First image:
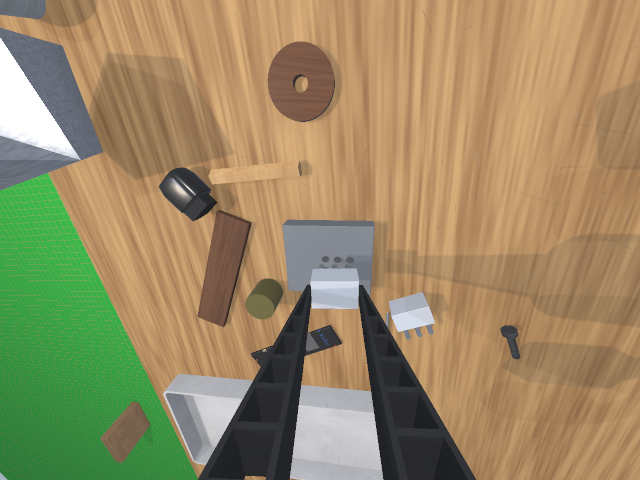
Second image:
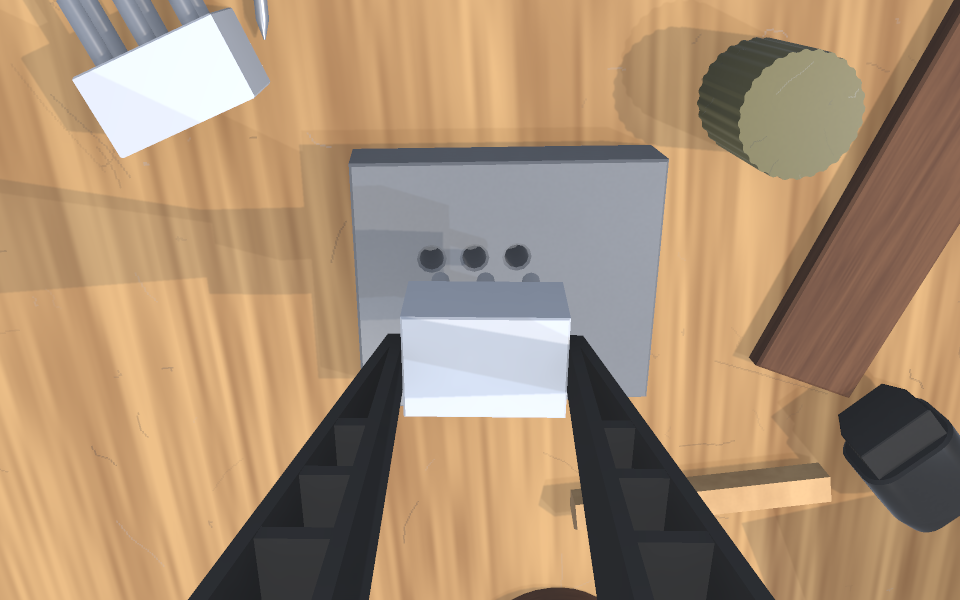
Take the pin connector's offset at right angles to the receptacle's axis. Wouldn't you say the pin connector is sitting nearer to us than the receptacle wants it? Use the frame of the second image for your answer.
No
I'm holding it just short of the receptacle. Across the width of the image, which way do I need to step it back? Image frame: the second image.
To the left.
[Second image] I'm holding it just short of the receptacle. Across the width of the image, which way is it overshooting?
To the right.
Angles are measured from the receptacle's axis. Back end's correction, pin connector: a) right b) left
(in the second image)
a
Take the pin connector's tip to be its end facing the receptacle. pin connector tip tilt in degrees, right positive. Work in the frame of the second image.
5
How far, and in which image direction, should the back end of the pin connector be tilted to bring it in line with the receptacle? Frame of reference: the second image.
5° to the right
